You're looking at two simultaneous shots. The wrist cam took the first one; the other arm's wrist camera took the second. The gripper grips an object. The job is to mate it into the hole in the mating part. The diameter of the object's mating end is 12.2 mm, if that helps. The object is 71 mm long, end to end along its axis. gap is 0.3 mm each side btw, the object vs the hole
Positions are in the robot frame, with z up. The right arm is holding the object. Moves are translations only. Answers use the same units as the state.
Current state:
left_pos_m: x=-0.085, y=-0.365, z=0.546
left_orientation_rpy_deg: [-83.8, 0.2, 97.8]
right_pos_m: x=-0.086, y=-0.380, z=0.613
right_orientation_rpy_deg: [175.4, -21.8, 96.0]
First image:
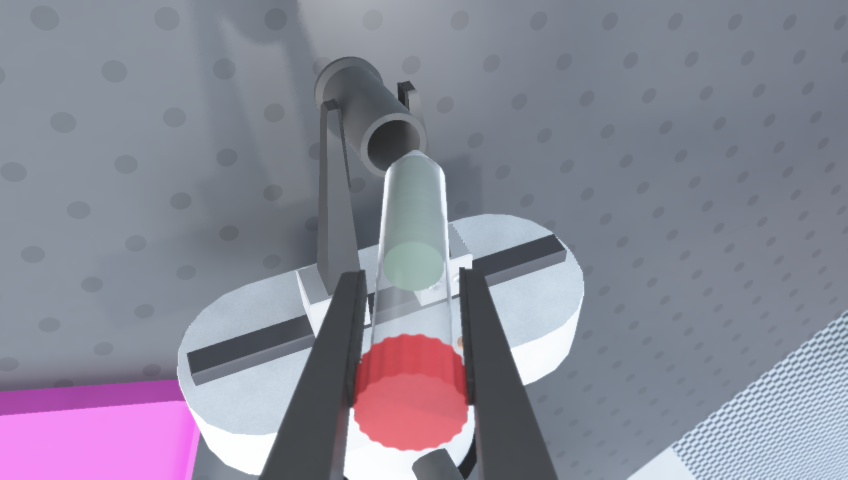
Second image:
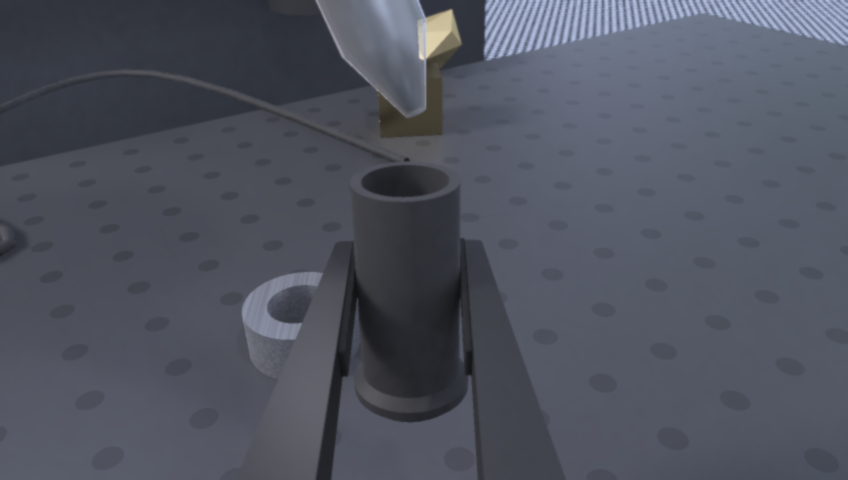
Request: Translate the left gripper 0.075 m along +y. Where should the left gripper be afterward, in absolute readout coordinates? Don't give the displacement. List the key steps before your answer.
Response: Now at x=-0.085, y=-0.365, z=0.546
Move by x=0.000, y=0.075, z=0.000
x: -0.085 + 0.000 = -0.085
y: -0.365 + 0.075 = -0.290
z: 0.546 + 0.000 = 0.546
Final answer: x=-0.085, y=-0.290, z=0.546
